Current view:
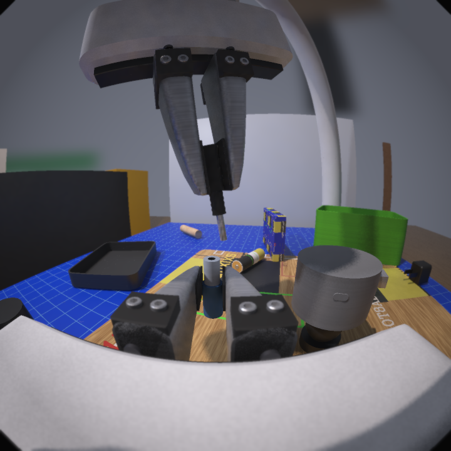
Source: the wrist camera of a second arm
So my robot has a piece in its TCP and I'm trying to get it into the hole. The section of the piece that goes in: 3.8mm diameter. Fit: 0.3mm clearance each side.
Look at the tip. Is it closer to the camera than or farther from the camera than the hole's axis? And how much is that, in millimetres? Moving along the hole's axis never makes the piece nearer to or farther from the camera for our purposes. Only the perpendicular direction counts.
1.5 mm closer

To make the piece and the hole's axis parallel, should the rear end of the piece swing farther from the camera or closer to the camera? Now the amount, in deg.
1.4° farther

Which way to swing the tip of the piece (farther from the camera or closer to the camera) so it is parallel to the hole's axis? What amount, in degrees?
1.4° closer
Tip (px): (223, 239)
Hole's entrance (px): (211, 258)
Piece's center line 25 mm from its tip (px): (216, 195)
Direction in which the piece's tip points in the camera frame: [0.16, 0.96, 0.22]
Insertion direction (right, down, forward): [0.00, 0.98, 0.19]
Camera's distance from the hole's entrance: 11.3 cm
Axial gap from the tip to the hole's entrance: 12.0 mm
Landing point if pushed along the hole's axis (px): (223, 259)
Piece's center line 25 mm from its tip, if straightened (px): (223, 195)
